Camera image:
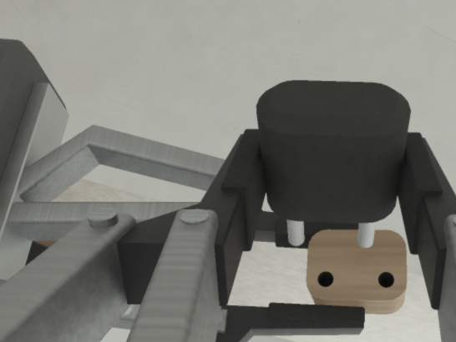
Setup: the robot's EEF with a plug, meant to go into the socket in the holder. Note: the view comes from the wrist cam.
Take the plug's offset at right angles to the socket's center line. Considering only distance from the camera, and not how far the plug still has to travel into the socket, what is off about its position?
It is too far from the camera
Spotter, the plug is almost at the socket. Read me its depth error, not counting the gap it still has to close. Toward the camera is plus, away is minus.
-4.6 mm
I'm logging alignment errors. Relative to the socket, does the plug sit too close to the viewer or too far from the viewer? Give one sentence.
It sits too far from the viewer.
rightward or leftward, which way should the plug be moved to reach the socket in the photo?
rightward
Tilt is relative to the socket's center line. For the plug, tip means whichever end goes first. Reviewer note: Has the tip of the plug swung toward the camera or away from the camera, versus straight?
The tip has swung 13° toward the camera.
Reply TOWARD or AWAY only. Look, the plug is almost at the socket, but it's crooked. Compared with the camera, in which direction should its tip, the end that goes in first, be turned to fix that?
AWAY
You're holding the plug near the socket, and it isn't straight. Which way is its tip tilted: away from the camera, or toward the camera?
toward
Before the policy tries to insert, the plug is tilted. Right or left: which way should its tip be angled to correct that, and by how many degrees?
Right, 8 degrees
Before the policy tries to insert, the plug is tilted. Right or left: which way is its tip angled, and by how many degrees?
Left, 8 degrees
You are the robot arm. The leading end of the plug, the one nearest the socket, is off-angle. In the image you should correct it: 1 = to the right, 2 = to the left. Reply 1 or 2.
1
